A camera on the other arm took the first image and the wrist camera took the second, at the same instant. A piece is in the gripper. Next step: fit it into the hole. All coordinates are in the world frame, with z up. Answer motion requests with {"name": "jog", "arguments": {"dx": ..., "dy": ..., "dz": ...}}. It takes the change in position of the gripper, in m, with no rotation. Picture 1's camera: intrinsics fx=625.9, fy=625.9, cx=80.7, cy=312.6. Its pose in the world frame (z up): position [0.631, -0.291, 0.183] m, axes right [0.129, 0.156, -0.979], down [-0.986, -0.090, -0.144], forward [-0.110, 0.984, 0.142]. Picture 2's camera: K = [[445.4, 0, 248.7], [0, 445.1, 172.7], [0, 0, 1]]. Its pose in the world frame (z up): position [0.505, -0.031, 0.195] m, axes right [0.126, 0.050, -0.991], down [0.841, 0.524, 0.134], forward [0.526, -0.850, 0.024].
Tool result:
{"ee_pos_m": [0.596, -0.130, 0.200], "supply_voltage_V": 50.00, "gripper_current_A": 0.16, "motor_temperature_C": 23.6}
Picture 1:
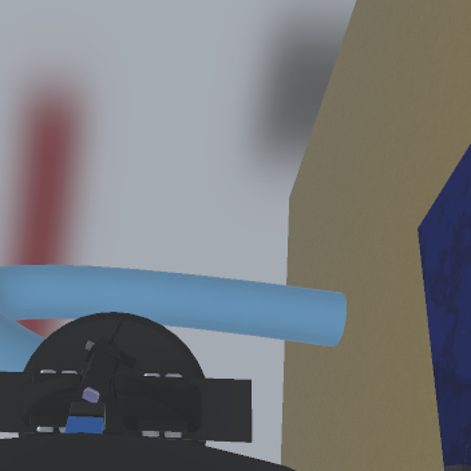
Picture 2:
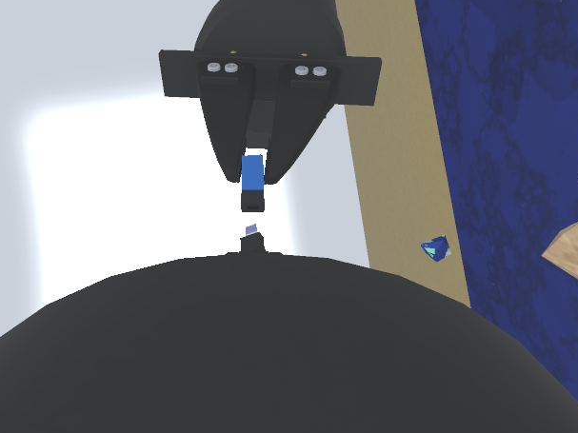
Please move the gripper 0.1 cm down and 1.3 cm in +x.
{"name": "jog", "arguments": {"dx": 0.013, "dy": 0.000, "dz": -0.001}}
